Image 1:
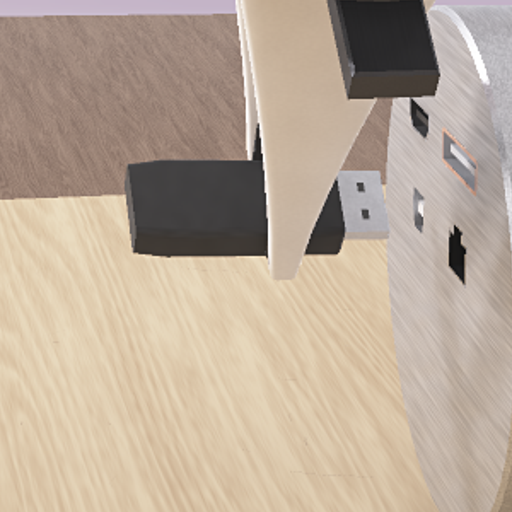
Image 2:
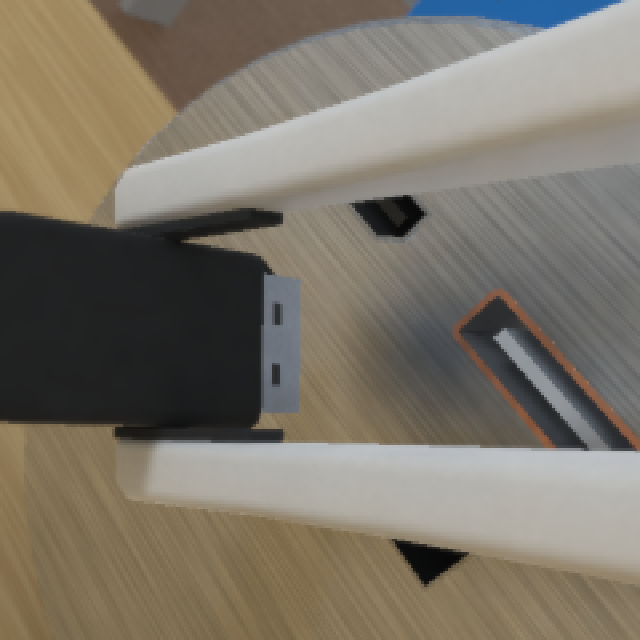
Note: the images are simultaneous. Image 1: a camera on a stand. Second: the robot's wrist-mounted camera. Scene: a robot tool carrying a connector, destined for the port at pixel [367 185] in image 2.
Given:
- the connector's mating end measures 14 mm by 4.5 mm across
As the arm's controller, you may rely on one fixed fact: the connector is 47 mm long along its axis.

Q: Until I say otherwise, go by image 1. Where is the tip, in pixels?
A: (383, 207)
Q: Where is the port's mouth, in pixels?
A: (419, 119)
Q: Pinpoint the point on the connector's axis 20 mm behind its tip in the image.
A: (278, 207)
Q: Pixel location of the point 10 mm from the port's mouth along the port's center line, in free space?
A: (368, 120)
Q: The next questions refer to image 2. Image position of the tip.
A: (282, 347)
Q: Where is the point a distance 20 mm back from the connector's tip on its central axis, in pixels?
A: (156, 335)
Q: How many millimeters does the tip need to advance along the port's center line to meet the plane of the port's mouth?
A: 9.7 mm
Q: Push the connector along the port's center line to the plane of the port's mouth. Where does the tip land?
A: (336, 350)
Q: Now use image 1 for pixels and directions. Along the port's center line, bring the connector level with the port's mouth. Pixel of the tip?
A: (432, 205)
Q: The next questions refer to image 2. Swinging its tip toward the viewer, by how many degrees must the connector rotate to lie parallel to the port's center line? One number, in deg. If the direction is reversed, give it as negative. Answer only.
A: 1.3
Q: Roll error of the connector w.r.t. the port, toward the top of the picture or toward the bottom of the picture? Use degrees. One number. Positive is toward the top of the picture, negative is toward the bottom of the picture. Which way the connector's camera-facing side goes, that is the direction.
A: -39.7
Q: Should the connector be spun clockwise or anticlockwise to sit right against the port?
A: anticlockwise
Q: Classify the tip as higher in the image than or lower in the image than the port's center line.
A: lower
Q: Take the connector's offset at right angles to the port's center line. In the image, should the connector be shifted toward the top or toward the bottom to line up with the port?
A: Toward the top
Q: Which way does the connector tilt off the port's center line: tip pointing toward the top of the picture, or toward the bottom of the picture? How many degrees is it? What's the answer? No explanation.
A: down, 1.5°
